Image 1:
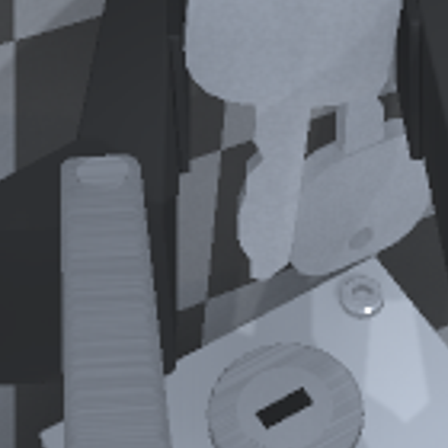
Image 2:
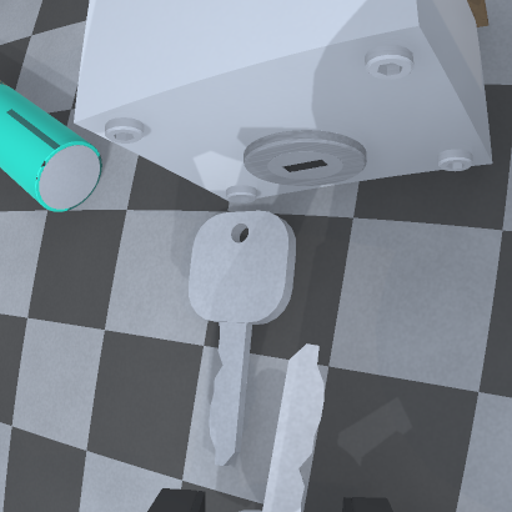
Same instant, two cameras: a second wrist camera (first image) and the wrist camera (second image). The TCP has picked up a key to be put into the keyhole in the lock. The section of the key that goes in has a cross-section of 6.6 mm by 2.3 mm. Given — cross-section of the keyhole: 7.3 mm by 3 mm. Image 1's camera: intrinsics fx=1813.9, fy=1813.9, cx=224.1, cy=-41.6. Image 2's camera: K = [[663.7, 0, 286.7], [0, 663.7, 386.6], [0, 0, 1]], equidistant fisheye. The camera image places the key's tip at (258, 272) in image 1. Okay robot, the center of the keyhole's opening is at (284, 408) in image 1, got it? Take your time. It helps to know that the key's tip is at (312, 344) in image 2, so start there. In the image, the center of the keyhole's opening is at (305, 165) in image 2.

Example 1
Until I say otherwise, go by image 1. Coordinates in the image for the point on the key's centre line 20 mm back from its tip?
(274, 148)
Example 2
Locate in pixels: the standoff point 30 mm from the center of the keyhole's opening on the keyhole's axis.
(266, 268)
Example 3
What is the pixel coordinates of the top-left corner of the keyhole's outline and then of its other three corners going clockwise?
(254, 413), (302, 386), (314, 403), (266, 430)
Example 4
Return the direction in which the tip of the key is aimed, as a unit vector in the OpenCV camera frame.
[-0.08, 0.80, 0.60]
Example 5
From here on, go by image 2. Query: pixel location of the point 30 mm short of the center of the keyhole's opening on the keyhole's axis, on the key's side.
(306, 344)
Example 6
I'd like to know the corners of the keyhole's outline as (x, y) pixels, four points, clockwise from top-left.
(281, 166), (321, 159), (329, 165), (289, 172)
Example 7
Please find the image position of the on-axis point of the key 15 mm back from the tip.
(296, 438)
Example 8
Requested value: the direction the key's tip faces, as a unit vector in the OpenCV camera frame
[0.17, -0.98, -0.05]
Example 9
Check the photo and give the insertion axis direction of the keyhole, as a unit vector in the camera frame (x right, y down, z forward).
[0.00, -1.00, 0.05]
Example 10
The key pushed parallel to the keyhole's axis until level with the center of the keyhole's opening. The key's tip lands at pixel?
(310, 164)
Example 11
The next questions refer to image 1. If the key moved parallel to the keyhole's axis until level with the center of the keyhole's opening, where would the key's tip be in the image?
(277, 412)
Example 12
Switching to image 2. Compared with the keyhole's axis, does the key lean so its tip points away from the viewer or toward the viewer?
Toward
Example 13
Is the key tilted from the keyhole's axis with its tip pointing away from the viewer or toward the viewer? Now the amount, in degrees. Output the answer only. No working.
5.8 degrees toward
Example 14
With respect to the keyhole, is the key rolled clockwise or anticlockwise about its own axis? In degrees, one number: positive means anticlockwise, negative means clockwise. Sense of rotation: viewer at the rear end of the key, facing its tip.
-27.5
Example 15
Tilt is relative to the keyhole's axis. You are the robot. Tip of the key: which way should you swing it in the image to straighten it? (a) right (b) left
b
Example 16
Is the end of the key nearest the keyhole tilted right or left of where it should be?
right
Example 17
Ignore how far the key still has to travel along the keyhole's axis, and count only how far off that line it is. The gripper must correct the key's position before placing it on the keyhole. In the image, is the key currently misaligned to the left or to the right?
To the right
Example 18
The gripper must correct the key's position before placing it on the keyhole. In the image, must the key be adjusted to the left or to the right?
To the left
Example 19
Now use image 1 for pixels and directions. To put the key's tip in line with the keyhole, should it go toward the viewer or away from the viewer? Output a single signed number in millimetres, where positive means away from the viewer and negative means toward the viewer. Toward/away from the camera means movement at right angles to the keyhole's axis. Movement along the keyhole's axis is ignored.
0.4
